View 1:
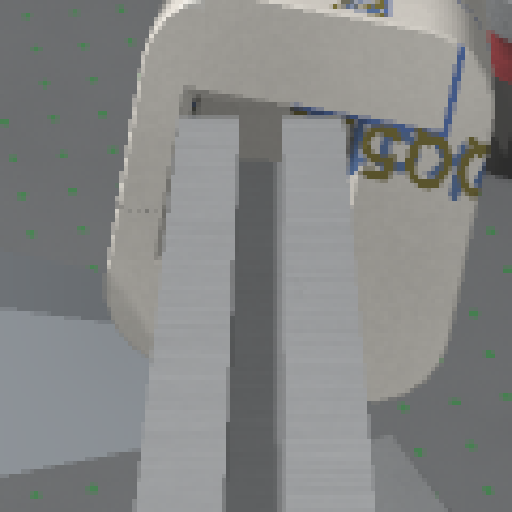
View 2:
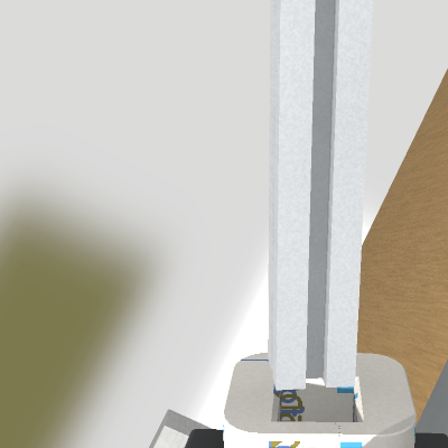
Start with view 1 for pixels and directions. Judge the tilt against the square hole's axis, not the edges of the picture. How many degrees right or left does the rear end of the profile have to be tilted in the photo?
3° left.
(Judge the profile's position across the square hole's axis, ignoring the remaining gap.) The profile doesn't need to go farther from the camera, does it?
Yes, it does.
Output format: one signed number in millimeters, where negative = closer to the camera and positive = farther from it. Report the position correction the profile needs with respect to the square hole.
1.6
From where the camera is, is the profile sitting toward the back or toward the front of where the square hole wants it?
front
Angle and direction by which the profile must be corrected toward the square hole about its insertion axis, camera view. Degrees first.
10° clockwise
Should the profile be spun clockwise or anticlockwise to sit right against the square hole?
clockwise
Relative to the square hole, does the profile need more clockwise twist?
Yes.
